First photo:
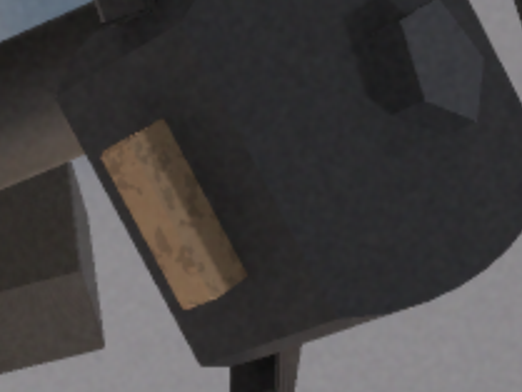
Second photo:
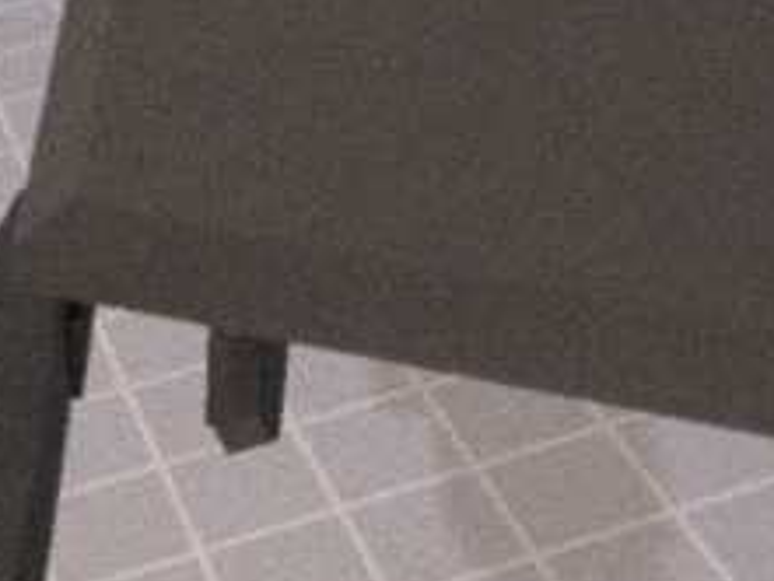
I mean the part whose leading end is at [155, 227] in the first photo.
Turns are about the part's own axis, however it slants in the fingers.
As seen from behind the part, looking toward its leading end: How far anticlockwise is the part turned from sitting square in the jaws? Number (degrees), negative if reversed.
-13

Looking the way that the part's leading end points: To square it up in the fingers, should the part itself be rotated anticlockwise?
Yes

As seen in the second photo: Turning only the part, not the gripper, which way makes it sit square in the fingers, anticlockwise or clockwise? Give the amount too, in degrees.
13 degrees anticlockwise

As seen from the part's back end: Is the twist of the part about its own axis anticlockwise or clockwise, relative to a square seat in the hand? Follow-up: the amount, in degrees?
13 degrees clockwise

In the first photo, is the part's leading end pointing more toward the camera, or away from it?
Toward
